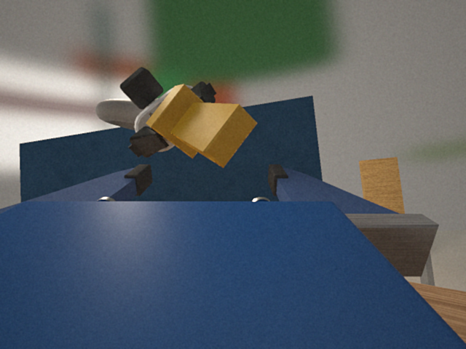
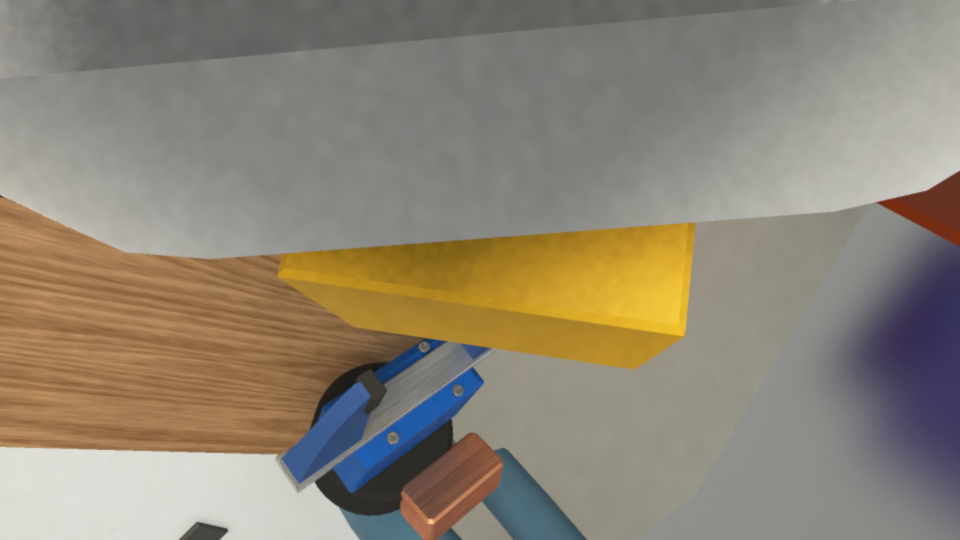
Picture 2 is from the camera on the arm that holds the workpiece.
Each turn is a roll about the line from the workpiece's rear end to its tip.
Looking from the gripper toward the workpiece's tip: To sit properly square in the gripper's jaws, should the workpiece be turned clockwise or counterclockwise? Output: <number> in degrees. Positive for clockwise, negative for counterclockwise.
-12
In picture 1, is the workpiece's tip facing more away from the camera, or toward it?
Toward
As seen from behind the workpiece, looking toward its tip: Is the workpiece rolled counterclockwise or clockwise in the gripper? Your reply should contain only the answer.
Clockwise
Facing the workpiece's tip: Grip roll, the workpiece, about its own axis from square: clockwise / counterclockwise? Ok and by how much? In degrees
Counterclockwise, 12°
